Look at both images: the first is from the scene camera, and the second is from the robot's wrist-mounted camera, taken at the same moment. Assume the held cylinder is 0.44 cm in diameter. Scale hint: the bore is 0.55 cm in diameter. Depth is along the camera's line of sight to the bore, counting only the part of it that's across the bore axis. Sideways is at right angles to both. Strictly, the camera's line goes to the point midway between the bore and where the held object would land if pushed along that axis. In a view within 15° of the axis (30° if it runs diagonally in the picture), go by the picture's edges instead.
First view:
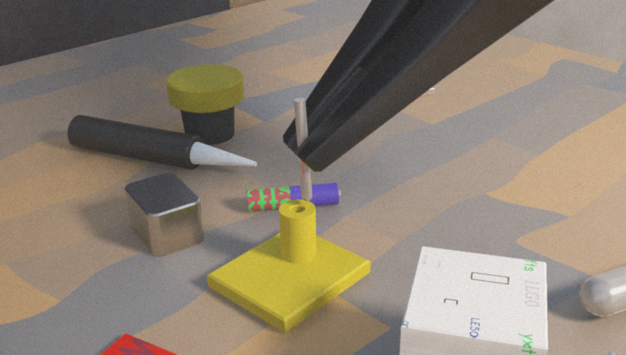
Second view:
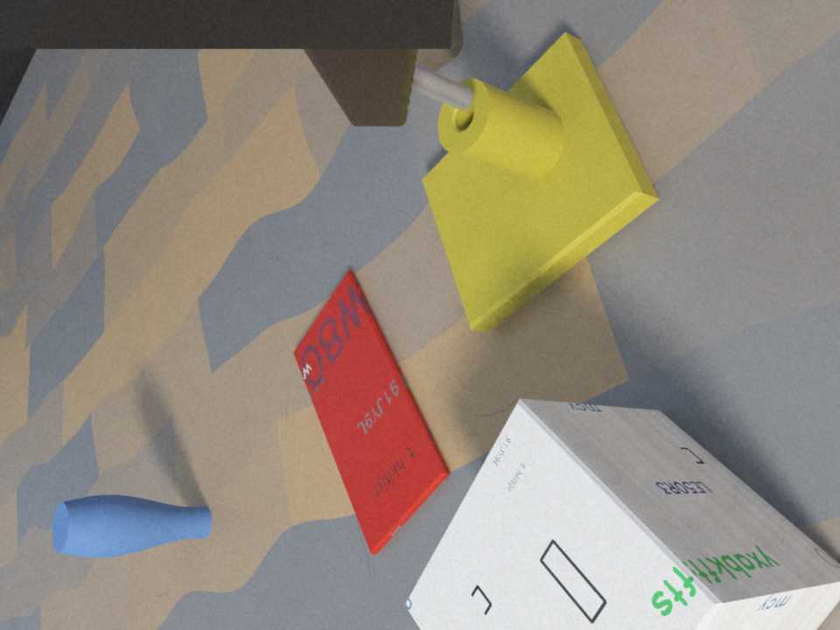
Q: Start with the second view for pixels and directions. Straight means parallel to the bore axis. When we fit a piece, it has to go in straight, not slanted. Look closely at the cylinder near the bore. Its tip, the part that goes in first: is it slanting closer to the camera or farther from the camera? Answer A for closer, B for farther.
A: A

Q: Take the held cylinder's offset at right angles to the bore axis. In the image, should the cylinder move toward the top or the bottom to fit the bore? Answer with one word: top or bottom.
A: bottom

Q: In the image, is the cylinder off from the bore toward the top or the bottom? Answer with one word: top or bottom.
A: top

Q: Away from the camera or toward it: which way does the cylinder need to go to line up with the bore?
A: away

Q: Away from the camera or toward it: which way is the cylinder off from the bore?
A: toward

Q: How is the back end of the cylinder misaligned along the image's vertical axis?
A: Tilted up

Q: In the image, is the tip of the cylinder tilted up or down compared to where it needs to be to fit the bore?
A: down

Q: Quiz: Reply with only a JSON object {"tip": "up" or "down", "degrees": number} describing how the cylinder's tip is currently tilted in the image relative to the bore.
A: {"tip": "down", "degrees": 2}
